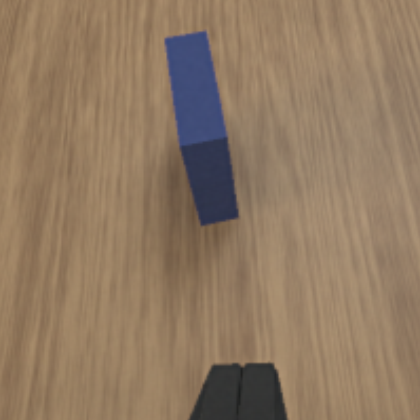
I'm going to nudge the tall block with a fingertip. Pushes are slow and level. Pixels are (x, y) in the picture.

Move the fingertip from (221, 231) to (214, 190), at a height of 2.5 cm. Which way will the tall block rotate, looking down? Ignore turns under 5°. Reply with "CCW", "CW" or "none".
none

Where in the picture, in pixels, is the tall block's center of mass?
(203, 132)
